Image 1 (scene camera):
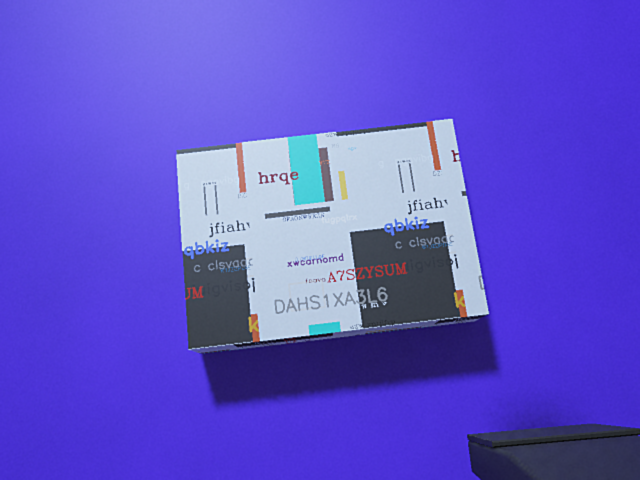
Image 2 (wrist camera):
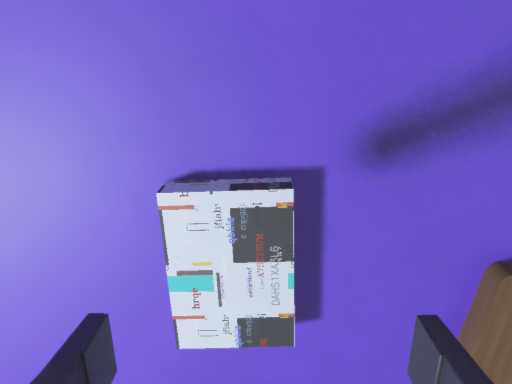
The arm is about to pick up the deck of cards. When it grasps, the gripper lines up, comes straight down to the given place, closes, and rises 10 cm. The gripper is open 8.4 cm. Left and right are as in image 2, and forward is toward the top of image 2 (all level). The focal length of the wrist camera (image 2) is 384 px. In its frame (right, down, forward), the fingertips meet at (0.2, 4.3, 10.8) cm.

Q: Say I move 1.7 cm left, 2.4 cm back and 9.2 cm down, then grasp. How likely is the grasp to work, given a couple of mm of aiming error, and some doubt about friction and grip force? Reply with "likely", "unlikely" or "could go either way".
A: likely

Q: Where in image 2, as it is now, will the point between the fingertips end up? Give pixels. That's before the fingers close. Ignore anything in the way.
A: (228, 257)

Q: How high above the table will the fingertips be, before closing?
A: 0.6 cm
